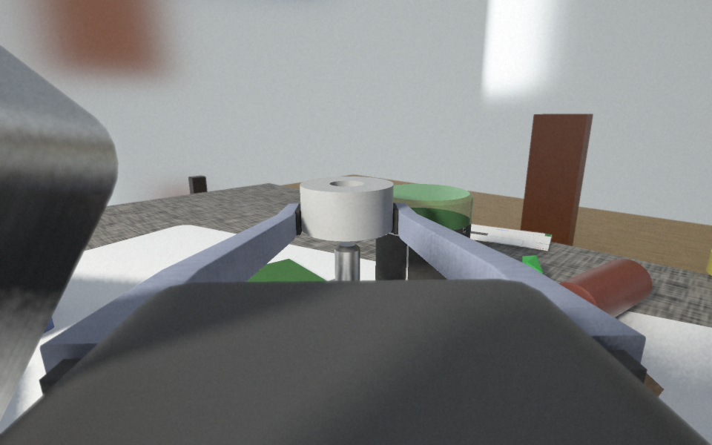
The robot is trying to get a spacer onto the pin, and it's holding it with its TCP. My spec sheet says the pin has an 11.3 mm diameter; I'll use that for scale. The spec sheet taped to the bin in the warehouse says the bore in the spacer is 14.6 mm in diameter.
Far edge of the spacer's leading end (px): [347, 216]
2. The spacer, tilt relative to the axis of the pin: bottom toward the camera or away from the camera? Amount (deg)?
0 deg
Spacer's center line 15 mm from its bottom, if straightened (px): [346, 193]
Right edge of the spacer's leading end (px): [392, 227]
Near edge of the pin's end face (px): [347, 246]
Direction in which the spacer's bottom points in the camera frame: [0.00, 0.96, 0.27]
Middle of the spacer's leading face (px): [347, 227]
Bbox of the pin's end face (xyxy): [339, 241, 355, 246]
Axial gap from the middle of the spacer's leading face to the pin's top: 0.008 m
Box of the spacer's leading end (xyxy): [302, 216, 392, 242]
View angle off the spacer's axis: 74 deg
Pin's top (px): [347, 243]
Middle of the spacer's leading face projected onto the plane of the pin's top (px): [347, 244]
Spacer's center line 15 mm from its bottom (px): [347, 193]
